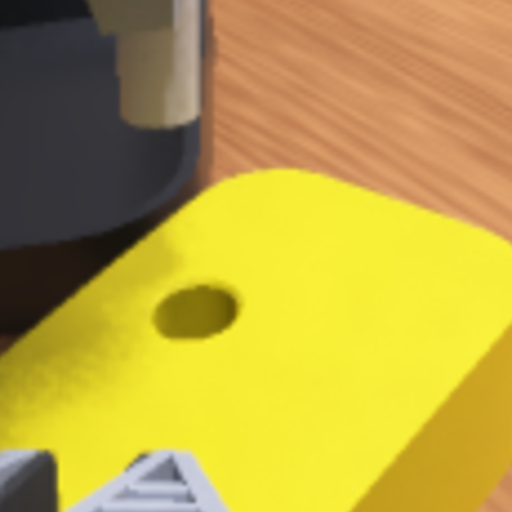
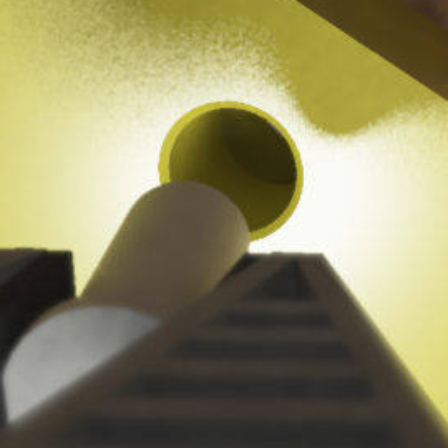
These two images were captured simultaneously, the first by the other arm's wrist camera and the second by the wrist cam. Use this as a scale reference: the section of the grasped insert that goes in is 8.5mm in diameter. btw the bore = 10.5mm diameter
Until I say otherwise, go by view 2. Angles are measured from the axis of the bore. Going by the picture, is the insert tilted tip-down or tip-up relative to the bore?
tip-up
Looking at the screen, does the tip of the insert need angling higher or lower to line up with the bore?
Lower
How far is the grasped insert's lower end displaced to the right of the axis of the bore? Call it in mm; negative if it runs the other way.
3
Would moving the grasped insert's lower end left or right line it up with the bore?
left
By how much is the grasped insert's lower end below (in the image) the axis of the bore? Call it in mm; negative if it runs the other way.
-1
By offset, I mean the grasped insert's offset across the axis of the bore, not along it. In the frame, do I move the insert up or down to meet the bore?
down
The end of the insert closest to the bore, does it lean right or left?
It leans left.
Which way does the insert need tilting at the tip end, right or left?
Right
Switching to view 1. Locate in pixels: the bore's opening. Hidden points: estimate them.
(194, 308)
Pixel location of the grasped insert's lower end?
(159, 111)
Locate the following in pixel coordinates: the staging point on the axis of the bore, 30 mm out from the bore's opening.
(158, 86)
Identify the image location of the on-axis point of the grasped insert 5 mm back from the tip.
(158, 68)
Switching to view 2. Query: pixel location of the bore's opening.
(230, 173)
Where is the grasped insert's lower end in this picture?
(186, 240)
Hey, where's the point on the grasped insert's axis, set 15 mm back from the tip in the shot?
(147, 326)
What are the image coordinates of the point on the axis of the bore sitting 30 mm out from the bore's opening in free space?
(125, 270)
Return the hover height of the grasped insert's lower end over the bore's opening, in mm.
25 mm
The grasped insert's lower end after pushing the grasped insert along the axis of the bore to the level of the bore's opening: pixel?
(265, 162)
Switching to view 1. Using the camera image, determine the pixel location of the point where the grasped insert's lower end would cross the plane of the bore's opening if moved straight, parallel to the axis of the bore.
(189, 293)
